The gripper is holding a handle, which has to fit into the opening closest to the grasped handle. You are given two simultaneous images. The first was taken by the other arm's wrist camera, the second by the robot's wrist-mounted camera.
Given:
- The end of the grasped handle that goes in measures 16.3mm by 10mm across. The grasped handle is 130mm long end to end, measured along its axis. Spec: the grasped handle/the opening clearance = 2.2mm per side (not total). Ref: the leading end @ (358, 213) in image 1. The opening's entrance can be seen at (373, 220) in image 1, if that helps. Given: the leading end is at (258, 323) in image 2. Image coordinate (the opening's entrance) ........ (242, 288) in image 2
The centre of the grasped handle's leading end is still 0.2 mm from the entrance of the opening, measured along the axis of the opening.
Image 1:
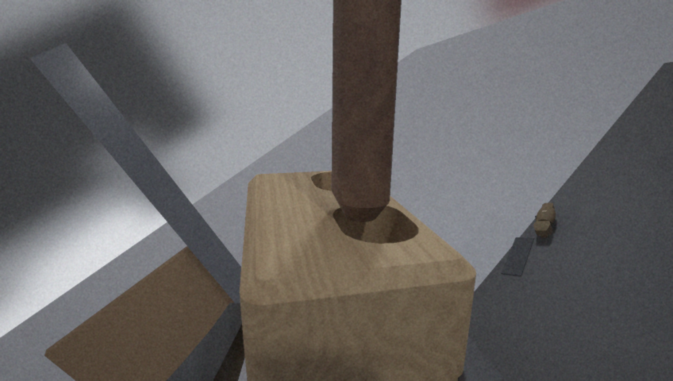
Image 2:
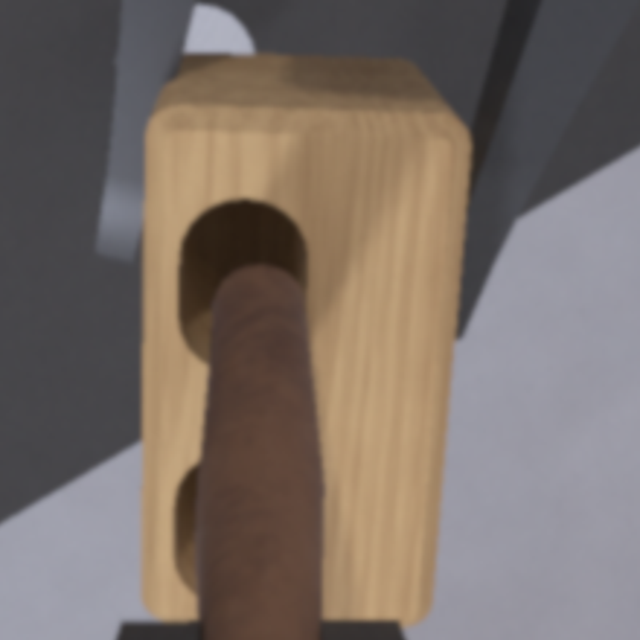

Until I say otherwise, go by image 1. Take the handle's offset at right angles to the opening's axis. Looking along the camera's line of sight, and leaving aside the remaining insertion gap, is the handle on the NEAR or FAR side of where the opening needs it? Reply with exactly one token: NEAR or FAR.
FAR

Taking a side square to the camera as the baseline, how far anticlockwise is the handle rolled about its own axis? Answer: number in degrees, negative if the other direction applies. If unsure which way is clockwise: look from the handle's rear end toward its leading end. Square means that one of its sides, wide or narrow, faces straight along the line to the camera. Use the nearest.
+15.3

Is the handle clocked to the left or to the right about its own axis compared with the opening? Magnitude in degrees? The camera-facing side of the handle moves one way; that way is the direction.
1.1 degrees left

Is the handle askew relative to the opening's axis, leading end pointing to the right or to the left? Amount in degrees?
0.4 degrees left

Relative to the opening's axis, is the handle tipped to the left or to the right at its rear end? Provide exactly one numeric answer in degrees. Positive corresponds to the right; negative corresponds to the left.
+0.4

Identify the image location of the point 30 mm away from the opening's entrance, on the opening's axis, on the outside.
(379, 55)

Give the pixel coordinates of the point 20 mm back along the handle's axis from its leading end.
(361, 112)

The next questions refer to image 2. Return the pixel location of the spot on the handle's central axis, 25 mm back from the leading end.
(258, 416)

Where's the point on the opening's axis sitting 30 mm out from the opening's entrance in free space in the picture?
(242, 396)

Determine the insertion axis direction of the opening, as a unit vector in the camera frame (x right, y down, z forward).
[0.00, -0.28, 0.96]

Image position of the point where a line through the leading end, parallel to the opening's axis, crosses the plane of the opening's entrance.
(257, 322)

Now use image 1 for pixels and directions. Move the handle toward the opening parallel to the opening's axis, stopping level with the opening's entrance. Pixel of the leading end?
(358, 214)

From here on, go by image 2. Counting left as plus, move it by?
2 mm

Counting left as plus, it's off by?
-2 mm
